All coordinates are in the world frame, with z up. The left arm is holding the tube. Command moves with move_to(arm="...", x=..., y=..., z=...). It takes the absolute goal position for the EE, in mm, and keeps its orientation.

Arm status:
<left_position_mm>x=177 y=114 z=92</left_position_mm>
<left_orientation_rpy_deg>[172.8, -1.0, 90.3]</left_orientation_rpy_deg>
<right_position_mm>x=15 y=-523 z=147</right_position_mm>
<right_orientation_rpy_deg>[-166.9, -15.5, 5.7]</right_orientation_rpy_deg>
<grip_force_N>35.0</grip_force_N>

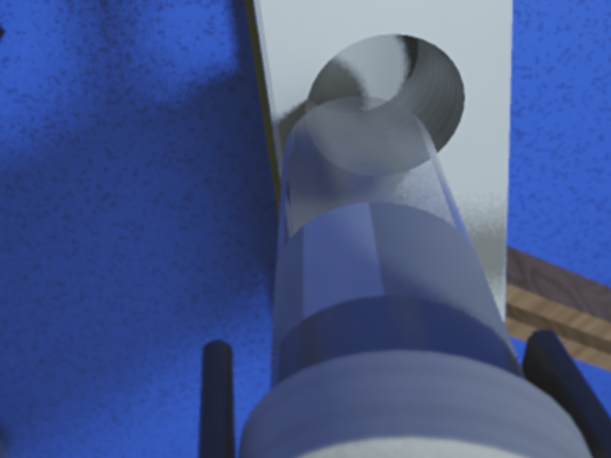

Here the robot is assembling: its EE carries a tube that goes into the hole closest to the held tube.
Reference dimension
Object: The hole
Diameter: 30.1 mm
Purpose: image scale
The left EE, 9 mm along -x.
move_to(arm="left", x=168, y=114, z=92)

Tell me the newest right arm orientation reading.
[-166.9, -15.5, 5.7]
